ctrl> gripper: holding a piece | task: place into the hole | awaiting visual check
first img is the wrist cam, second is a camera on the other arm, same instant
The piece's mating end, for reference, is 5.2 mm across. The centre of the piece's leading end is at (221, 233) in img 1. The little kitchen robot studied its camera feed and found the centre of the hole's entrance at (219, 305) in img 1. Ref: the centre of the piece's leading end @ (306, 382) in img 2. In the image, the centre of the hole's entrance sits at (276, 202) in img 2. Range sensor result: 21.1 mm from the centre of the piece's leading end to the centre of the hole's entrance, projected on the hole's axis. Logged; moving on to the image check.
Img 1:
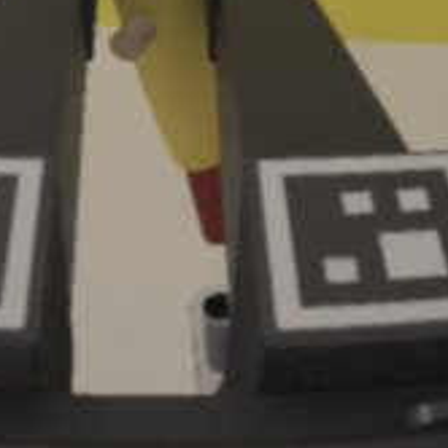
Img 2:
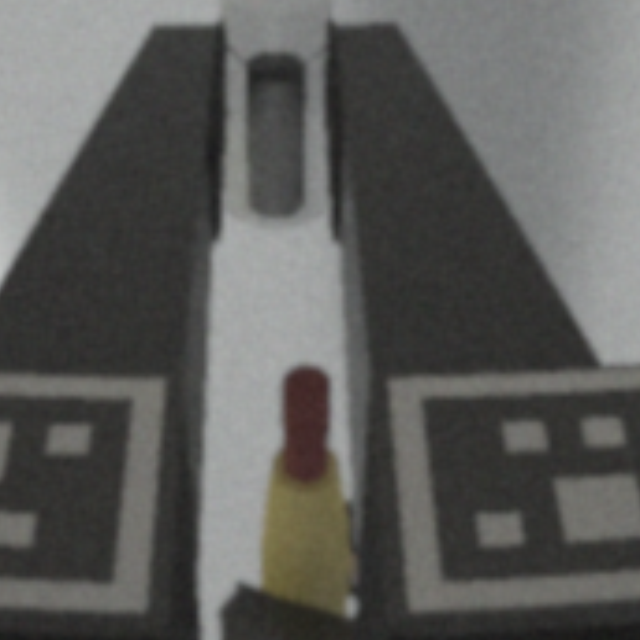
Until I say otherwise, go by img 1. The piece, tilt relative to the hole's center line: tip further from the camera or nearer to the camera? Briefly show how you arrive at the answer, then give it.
Tip at (221, 233)
30 mm back along its center line: (176, 59)
If it were straight, that would be at (209, 64)
The difference has a component of 9.3 px further from the camera
At about 4.88 px/mm, that's 9.3 / 4.88 = 1.9 mm
Its tail end leans asin(1.9 / 30) = 4° that way, so its tip points nearer to the camera
=> nearer
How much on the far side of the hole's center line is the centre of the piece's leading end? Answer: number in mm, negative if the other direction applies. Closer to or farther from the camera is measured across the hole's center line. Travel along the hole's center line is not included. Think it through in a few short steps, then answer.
Img 1: tip at (221, 233), hole at (219, 305)
Img 2: tip at (306, 382), hole at (276, 202)
Let g be the gap along the axis, d the offset away from img 1's camera, and s the offset to the right in img 1
s ≈ 0.9 mm
In img 1 it looks 10.2 mm out along the axis: 0.63 g + 0.78 d = 10.2
In img 2 it looks 18.8 mm out along the axis: 0.82 g - 0.27 d + 0.51 s = 18.8
Solving: g = 21.1 mm, d = -3.9 mm
=> -3.9
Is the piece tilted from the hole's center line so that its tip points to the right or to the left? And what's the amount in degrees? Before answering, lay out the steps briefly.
Tip at (221, 233)
30 mm back along its center line: (176, 59)
If it were straight, that would be at (209, 64)
The difference has a component of 33.1 px to the left
At about 8.25 px/mm, that's 33.1 / 8.25 = 4.0 mm
Its tail end leans asin(4.0 / 30) = 8° that way, so its tip points to the right
=> 8° right
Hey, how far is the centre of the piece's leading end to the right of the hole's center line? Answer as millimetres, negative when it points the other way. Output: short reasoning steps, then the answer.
Tip at (221, 233), hole at (219, 305)
Gap along the axis ≈ 21.1 mm
Pushed straight in, it lands at (227, 324)
Its miss has a component of 6.0 px to the right
Scale that way ≈ 6.54 px/mm
Offset = 6.0 / 6.54 = 0.9 mm
=> 0.9
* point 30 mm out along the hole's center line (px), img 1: (210, 169)
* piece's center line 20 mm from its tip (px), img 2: (305, 489)
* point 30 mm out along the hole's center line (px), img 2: (276, 424)
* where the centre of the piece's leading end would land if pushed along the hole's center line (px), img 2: (309, 218)
